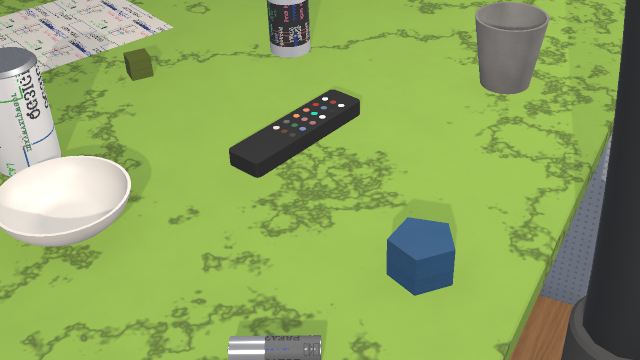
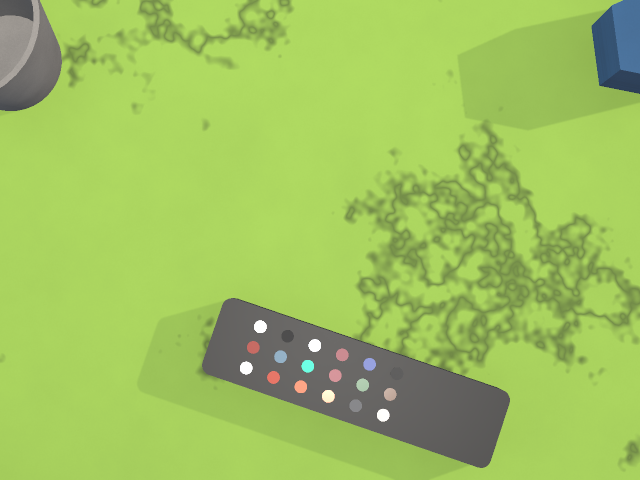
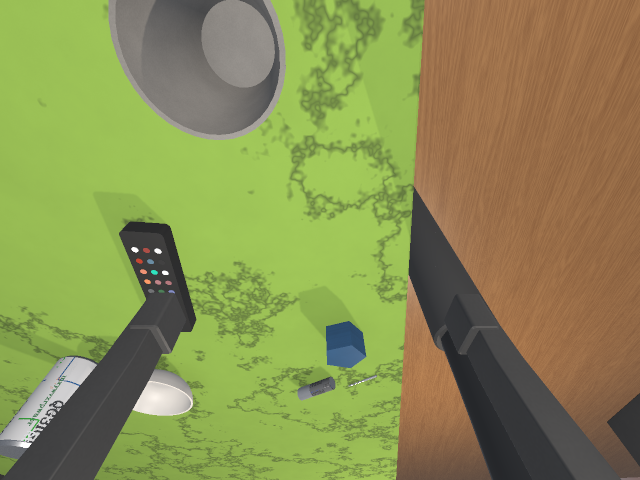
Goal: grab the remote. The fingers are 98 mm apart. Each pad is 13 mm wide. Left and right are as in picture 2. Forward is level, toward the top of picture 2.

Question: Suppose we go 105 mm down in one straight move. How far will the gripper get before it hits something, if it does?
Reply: All the way
